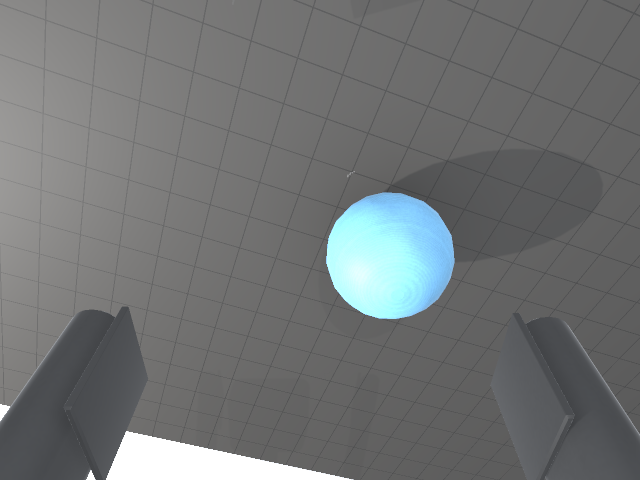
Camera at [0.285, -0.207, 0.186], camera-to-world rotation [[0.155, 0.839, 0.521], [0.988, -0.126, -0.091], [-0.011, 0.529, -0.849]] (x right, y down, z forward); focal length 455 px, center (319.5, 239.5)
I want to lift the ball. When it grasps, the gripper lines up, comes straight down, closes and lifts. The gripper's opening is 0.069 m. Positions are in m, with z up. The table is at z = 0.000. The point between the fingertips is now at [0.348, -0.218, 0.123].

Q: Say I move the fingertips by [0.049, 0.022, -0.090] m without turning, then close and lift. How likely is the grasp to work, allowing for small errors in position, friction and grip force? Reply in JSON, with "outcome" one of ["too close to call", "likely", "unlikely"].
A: {"outcome": "too close to call"}

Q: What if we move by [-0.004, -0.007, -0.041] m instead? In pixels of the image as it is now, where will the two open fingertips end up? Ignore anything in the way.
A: [162, 222] and [423, 226]

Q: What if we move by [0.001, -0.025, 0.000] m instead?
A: [21, 362] and [370, 368]

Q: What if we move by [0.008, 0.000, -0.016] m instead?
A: [177, 318] and [475, 323]

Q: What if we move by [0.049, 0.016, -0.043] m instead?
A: [288, 352] and [501, 355]
